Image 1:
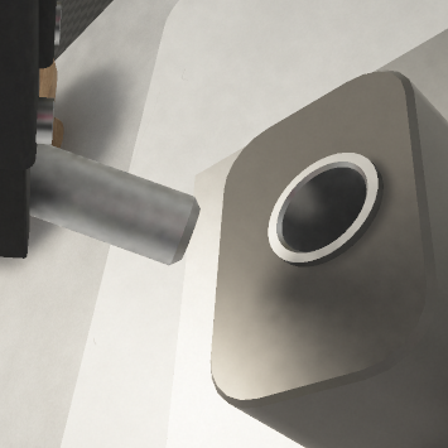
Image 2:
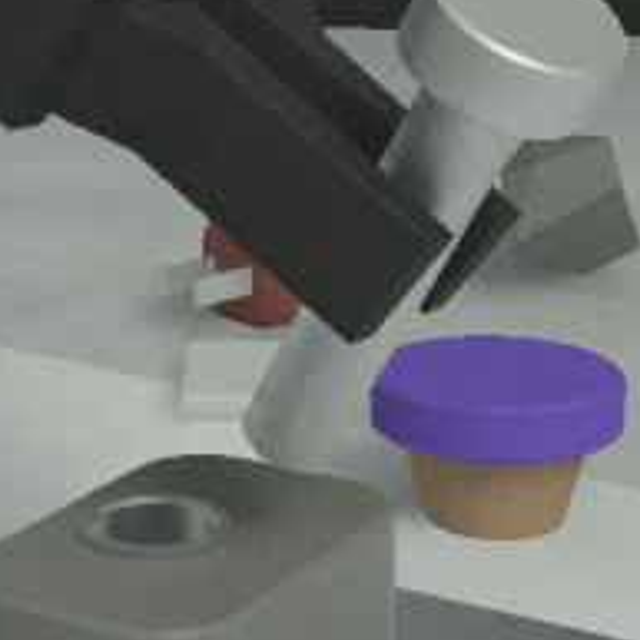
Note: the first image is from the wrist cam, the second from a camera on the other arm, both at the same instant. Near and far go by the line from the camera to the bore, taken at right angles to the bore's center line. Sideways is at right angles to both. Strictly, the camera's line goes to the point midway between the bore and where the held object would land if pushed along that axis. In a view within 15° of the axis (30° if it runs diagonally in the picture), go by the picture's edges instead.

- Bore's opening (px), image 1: (319, 206)
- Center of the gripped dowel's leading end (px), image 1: (190, 234)
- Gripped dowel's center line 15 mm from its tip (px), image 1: (101, 202)
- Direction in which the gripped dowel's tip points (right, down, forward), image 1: [0.94, 0.34, -0.05]
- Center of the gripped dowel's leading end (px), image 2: (282, 443)
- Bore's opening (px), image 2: (153, 520)
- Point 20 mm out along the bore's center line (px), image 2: (149, 370)
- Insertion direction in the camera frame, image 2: [0.05, 0.97, 0.22]
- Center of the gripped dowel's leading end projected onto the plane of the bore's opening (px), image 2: (282, 532)
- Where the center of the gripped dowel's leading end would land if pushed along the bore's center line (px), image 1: (238, 268)
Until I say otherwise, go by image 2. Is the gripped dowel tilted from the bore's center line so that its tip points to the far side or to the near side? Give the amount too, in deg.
Far side, 26.1°
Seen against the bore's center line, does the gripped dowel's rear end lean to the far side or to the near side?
Near side
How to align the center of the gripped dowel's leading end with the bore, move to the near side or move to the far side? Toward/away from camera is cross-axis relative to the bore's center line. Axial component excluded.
Far side
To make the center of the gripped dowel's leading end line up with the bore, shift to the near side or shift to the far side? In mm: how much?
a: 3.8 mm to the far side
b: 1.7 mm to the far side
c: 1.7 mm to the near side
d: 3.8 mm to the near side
a
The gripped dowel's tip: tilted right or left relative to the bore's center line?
Left
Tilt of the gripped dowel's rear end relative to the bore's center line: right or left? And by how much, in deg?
Right, 21.2°
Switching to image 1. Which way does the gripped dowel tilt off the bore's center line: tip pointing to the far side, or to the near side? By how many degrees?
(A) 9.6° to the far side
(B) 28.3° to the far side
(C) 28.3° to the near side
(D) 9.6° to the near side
C
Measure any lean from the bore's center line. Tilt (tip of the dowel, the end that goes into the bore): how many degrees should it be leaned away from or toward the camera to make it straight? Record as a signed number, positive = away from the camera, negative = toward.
28.3°
